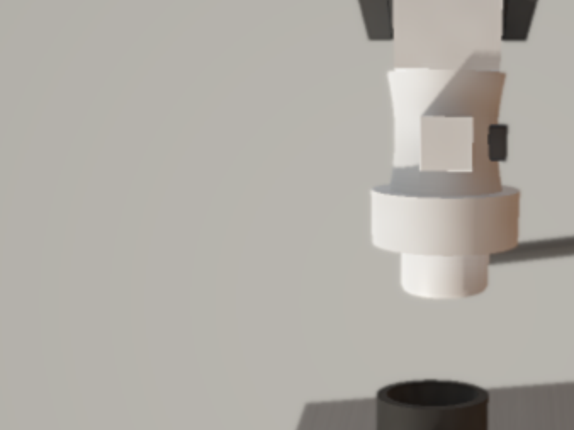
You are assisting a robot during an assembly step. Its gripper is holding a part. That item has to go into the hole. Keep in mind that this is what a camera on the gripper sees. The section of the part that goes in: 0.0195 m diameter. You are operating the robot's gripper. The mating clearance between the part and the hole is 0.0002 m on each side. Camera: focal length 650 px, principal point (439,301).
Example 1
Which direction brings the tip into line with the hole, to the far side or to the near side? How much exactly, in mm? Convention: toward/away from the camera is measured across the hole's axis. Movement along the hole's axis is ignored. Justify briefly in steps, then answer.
Tip at (444,287), hole at (432,393)
Gap along the axis ≈ 22.1 mm
Pushed straight in, it lands at (443,382)
Its miss has a component of 10.5 px to the far side
Scale that way ≈ 1.16 px/mm
Offset = 10.5 / 1.16 = 9.1 mm
Answer: near side, 9.1 mm
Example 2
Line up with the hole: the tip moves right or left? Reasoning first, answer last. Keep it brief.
Tip at (444,287), hole at (432,393)
Gap along the axis ≈ 22.1 mm
Pushed straight in, it lands at (443,382)
Its miss has a component of 11.2 px right
Scale that way ≈ 4.49 px/mm
Offset = 11.2 / 4.49 = 2.5 mm
Answer: left
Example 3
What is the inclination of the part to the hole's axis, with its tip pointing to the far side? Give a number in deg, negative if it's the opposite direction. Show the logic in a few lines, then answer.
If it were straight, the part would be seen about 84° from end-on
It's seen about 75° from end-on
Its rear end leans 84 - 75 = 9° to the near side, so its tip points to the far side
Answer: 9
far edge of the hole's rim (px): (432,381)
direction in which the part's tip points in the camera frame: [-0.01, 0.96, 0.28]
